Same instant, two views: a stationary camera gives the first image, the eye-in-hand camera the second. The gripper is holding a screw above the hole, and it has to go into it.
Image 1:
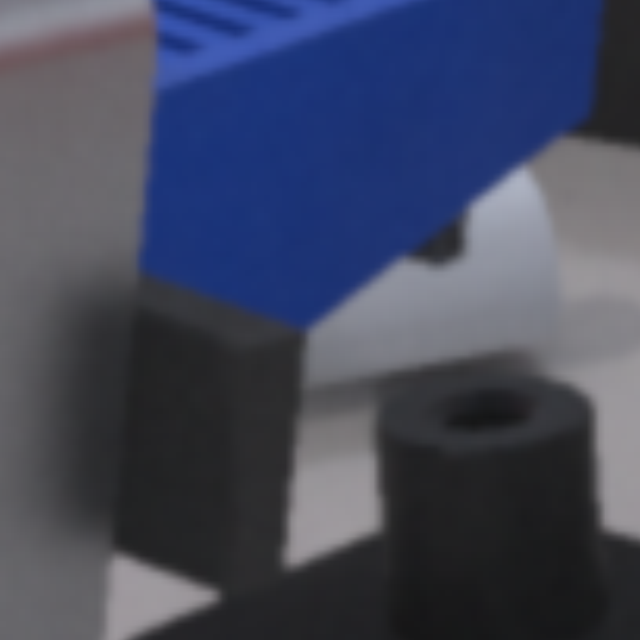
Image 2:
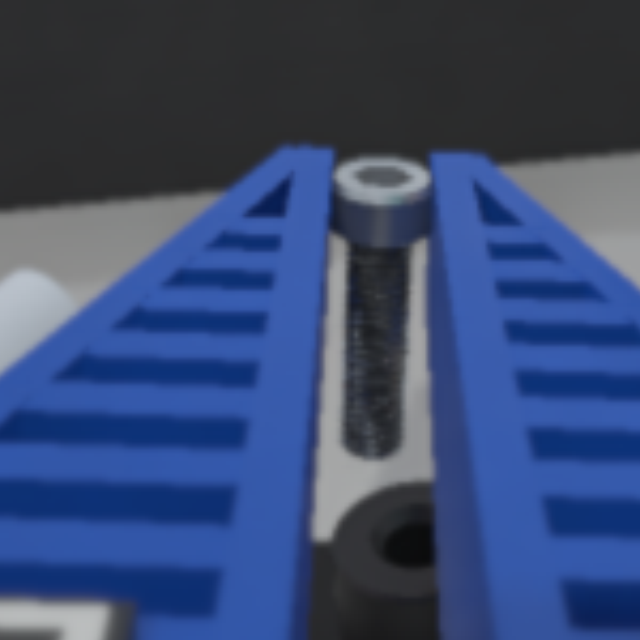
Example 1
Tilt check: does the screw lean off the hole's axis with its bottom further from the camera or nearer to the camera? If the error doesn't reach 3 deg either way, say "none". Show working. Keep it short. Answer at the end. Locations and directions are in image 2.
If it were straight, the screw would be seen about 51° from end-on
It's seen about 58° from end-on
Its top leans 58 - 51 = 7° further from the camera, so its bottom points nearer to the camera
Final answer: nearer
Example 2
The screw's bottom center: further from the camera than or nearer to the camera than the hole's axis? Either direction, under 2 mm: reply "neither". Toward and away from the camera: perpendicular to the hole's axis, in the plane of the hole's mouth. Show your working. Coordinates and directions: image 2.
Image 2: bottom at (371, 444), hole at (416, 535)
Image 1: bottom at (426, 253), hole at (483, 410)
Let g be the gap along the axis, d the offset away from image 2's camera, and s the offset to the right in image 2
s ≈ -3.4 mm
In image 2 it looks 8.2 mm out along the axis: 0.74 g + 0.67 d + 0.01 s = 8.2
In image 1 it looks -3.3 mm across the axis (right is positive): 0.61 d + 0.79 s = -3.3
Solving: g = 12.0 mm, d = -1.0 mm
Final answer: neither
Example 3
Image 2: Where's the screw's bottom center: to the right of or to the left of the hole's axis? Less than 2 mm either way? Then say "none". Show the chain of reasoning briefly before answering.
Bottom at (371, 444), hole at (416, 535)
Gap along the axis ≈ 12.0 mm
Pushed straight in, it lands at (381, 546)
Its miss has a component of 35.8 px to the left
Scale that way ≈ 10.63 px/mm
Offset = 35.8 / 10.63 = 3.4 mm
Final answer: left
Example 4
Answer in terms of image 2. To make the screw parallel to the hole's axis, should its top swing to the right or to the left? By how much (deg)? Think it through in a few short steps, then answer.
Bottom at (371, 444)
20 mm back along its center line: (379, 241)
If it were straight, that would be at (353, 255)
The difference has a component of 27.7 px to the right
At about 11.66 px/mm, that's 27.7 / 11.66 = 2.4 mm
Its top leans asin(2.4 / 20) = 7° that way, so its bottom points to the left
Final answer: left, 7 deg
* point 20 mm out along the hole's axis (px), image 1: (464, 152)
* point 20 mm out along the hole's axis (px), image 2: (401, 360)
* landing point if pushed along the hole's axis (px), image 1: (438, 407)
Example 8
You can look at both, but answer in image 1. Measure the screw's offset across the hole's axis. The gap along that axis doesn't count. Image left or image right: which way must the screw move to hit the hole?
Image right
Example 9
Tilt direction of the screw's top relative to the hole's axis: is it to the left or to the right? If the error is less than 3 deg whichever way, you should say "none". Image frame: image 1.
right
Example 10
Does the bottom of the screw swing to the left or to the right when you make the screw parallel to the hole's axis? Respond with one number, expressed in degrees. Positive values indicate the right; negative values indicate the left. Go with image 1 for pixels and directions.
9
